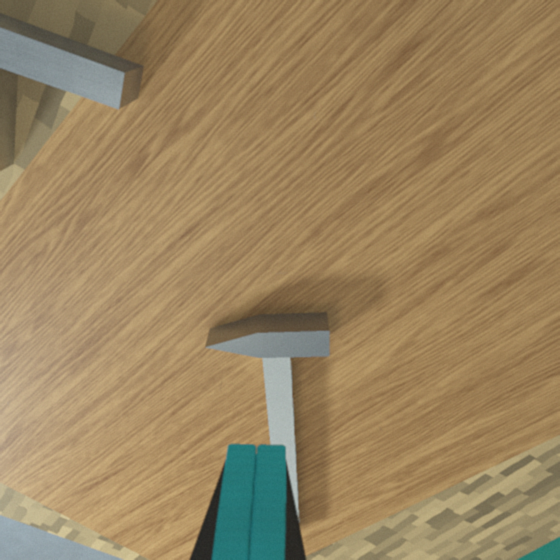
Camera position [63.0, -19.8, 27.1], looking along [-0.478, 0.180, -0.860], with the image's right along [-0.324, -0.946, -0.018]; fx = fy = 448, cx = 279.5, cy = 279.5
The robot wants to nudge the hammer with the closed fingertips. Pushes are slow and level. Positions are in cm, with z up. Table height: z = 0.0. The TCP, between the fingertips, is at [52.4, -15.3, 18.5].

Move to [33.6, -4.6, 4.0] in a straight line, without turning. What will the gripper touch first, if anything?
Nothing
